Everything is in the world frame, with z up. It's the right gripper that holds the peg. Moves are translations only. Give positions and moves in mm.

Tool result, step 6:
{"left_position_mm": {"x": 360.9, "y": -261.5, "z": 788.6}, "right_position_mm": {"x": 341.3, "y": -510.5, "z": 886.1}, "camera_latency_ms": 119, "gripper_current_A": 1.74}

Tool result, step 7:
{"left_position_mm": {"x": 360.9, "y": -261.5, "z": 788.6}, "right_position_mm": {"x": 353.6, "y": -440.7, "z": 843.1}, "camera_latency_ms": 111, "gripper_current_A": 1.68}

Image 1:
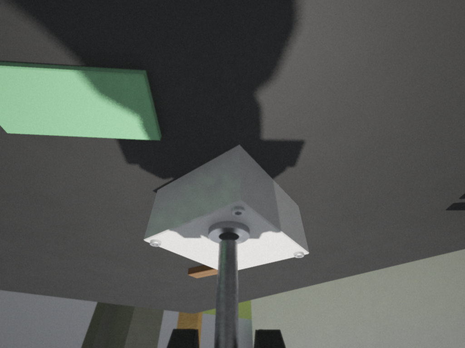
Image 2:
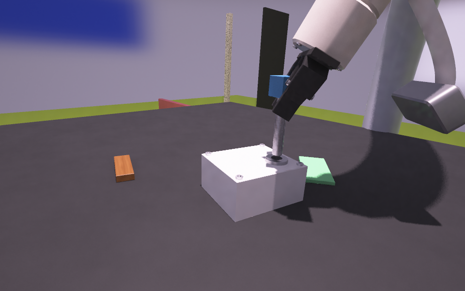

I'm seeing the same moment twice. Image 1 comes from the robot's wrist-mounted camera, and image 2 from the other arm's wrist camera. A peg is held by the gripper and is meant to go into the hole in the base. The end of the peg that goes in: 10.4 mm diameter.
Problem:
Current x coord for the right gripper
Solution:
353.6 mm

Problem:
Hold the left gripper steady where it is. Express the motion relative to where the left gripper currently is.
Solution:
{"x": 0.0, "y": 0.0, "z": 0.0}
